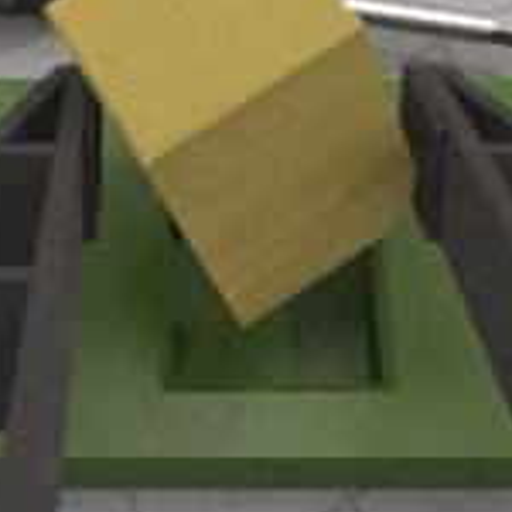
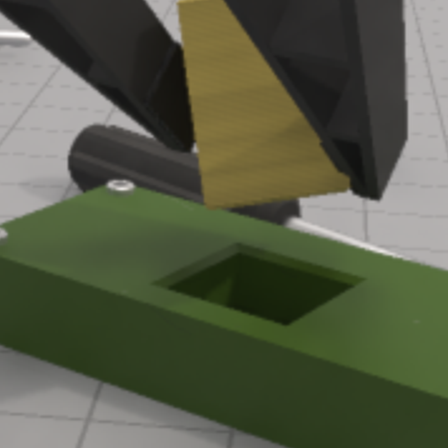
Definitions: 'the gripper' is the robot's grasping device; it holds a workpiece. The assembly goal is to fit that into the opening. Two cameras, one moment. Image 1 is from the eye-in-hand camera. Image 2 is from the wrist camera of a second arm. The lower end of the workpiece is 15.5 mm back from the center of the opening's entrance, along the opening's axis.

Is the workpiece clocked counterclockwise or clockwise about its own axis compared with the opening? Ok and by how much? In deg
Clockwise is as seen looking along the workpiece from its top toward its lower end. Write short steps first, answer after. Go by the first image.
Across its lower end, its midline runs from (199, 247) to (365, 139)
Matched to the opening, that would run from (188, 207) to (380, 177)
So it's rolled about 28° counterclockwise
=> Counterclockwise, 28°

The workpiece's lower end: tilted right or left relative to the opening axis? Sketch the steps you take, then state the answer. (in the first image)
Lower end at (282, 192)
30 mm back along its center line: (215, 57)
If it were straight, that would be at (305, 82)
The difference has a component of 94.1 px left
At about 9.12 px/mm, that's 94.1 / 9.12 = 10.3 mm
Its top leans asin(10.3 / 30) = 20° that way, so its lower end points right
=> Right

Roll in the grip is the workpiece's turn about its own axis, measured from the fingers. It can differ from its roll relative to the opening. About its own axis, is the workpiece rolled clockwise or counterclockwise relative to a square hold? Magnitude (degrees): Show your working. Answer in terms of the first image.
Across its lower end, its midline runs from (199, 247) to (365, 139)
Square in the fingers, that would run from (188, 209) to (380, 175)
So it's rolled about 27° counterclockwise
=> Counterclockwise, 27°

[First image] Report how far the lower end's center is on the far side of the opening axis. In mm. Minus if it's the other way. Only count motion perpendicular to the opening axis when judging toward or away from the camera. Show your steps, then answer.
The first image: lower end at (282, 192), opening at (273, 277)
The second image: lower end at (282, 198), opening at (260, 281)
Let g be the gap along the axis, d the offset away from the first image's camera, and s the offset to the right in the first image
s ≈ -1.1 mm
In the first image it looks 10.5 mm out along the axis: 0.35 g + 0.94 d + 0.01 s = 10.5
In the second image it looks 16.1 mm out along the axis: 0.93 g + 0.26 d - 0.26 s = 16.1
Solving: g = 15.5 mm, d = 5.4 mm
=> 5.4

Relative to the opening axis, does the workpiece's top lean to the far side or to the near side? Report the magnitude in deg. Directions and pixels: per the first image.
Far side, 3°

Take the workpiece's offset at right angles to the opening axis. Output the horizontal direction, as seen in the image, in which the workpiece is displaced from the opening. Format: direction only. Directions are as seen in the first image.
left

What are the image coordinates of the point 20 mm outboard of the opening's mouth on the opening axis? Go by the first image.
(286, 220)

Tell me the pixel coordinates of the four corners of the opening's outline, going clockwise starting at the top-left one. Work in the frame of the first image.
(170, 182), (367, 182), (385, 380), (172, 380)

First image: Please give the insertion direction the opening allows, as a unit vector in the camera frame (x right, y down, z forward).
[0.00, 0.54, 0.84]

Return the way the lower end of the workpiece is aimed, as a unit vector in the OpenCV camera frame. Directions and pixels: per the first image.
[0.32, 0.62, 0.71]

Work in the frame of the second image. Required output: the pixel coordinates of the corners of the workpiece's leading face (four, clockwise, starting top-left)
(210, 210), (223, 204), (348, 187), (346, 191)

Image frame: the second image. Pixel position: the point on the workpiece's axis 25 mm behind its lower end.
(264, 67)

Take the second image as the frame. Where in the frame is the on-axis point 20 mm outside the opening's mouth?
(267, 182)

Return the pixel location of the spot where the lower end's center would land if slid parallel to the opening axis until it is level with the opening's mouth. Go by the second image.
(276, 273)

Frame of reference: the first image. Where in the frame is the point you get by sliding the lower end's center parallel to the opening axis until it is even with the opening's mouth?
(273, 238)

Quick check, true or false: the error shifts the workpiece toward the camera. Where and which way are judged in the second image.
False

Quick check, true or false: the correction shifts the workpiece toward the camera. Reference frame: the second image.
True
